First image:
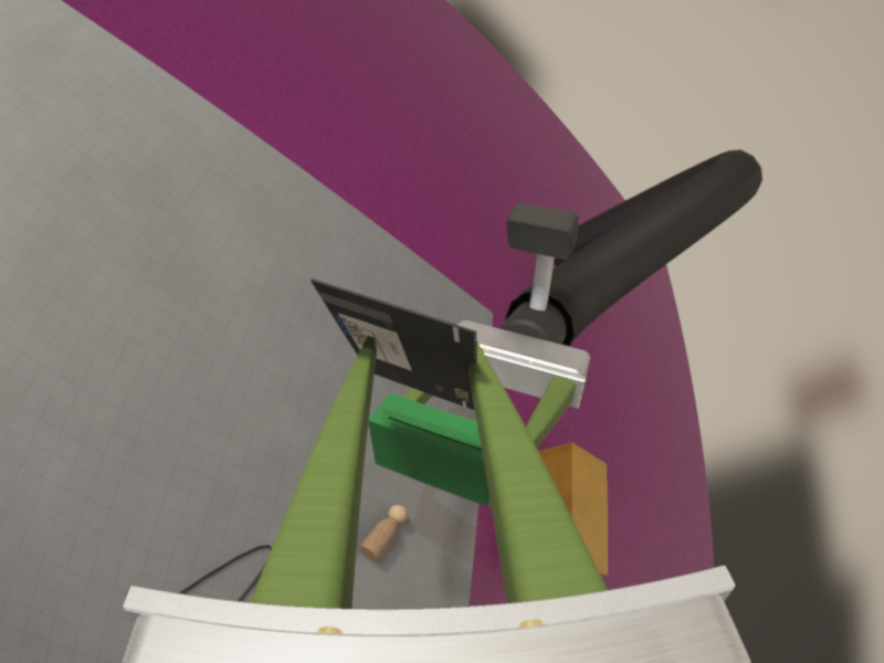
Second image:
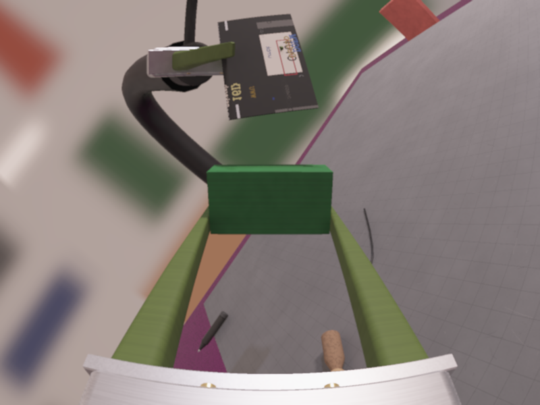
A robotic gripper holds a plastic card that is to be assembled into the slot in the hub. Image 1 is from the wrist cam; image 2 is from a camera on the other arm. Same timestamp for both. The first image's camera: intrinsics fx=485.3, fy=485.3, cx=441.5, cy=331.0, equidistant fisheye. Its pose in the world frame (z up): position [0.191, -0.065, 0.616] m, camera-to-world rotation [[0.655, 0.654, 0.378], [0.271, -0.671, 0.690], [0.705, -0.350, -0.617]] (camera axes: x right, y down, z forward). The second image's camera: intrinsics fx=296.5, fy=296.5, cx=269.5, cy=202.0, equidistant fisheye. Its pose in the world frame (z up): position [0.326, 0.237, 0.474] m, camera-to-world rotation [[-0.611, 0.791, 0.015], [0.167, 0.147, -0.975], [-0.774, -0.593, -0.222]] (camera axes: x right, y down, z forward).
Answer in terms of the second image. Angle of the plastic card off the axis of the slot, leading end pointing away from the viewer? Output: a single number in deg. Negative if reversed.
-29
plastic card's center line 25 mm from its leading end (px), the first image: [414, 372]
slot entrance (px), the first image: [435, 434]
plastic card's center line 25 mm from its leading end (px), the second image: [267, 80]
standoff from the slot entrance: 30.9 mm
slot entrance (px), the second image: [267, 165]
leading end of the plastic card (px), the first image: [421, 390]
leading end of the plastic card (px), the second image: [274, 113]
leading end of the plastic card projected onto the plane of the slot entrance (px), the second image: [274, 164]
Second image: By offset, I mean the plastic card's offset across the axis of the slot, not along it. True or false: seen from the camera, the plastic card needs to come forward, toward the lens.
True
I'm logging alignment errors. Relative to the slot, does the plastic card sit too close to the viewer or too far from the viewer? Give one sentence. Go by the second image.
It sits too far from the viewer.
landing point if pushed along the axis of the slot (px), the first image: [424, 436]
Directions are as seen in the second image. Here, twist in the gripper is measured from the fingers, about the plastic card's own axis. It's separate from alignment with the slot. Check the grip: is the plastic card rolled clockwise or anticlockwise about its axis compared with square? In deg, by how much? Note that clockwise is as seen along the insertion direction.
24° clockwise
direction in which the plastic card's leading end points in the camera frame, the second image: [0.16, 0.96, -0.21]
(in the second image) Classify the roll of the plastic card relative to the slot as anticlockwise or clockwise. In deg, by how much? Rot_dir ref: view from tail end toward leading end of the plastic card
3° anticlockwise
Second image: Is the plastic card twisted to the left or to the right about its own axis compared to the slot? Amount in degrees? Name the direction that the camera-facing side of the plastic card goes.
3° right
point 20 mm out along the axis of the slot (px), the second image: [266, 132]
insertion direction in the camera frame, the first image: [0.02, 0.81, 0.58]
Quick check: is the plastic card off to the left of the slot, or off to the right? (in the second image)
It's off to the right.
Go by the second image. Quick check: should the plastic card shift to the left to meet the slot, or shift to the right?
It should shift to the left.
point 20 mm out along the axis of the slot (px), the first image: [434, 405]
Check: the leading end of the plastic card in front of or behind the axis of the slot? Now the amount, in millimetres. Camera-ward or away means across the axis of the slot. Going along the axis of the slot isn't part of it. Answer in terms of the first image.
1.3 mm in front
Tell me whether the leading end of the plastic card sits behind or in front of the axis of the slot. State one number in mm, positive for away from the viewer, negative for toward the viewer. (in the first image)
-1.3
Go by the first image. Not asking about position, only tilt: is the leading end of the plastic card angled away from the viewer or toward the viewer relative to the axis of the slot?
away
